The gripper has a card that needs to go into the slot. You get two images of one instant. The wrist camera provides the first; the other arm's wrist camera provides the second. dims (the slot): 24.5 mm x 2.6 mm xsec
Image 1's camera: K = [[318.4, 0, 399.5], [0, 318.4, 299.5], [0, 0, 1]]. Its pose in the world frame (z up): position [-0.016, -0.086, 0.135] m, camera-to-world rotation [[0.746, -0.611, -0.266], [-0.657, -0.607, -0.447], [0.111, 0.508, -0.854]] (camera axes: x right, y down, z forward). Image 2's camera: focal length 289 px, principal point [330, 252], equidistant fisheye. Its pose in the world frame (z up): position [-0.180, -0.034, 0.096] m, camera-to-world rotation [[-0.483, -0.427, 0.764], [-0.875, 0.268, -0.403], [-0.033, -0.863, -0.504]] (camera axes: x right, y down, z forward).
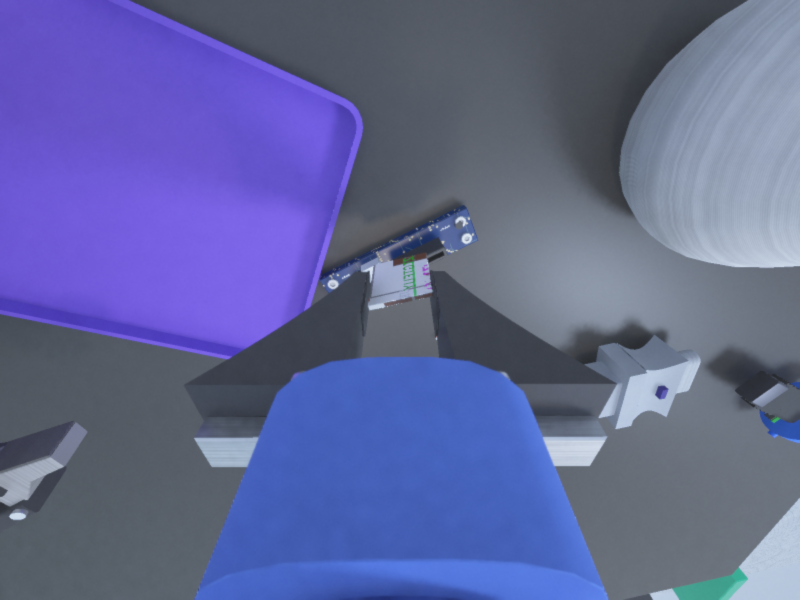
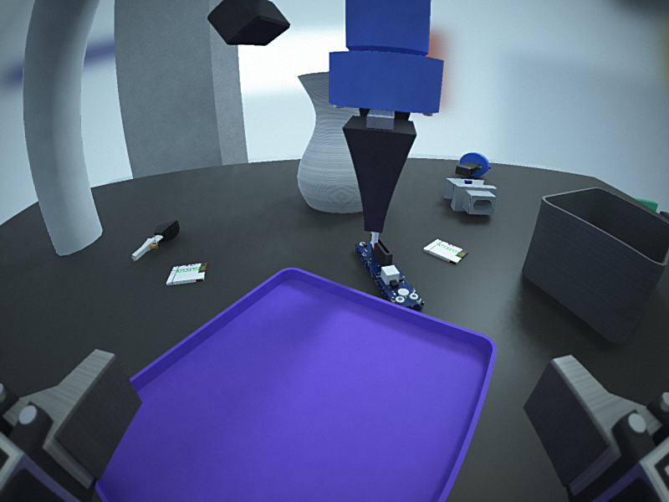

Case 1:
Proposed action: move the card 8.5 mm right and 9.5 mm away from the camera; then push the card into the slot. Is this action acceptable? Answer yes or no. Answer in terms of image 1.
No. Tilt the card's back end 7° right, pivoting on its leading end. Turn it 10° counterclockwise, as seen from its back end. Then make that move, and slide it straight in.

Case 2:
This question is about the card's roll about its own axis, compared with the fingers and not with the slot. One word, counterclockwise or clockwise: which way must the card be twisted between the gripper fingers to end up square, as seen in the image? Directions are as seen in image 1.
clockwise

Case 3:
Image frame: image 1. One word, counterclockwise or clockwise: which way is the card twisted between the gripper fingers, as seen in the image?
counterclockwise
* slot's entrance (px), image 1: [420, 264]
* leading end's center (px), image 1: [400, 260]
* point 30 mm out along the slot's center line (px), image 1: [433, 294]
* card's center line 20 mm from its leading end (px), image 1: [400, 284]
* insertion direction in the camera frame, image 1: [-0.11, -0.51, 0.85]
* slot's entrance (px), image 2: [381, 244]
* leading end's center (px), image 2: [372, 239]
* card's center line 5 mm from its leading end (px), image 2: [372, 233]
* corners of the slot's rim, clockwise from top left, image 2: [374, 237], [377, 237], [390, 252], [386, 253]
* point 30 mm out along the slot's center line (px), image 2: [383, 205]
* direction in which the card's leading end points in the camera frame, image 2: [0.00, 0.80, 0.60]
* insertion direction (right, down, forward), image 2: [0.03, 0.86, 0.50]
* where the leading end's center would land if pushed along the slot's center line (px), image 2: [371, 251]
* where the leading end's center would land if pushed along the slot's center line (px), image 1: [397, 252]

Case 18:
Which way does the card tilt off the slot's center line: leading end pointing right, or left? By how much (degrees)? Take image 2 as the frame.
3° left

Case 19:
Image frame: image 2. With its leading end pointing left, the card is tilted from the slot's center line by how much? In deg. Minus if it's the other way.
3
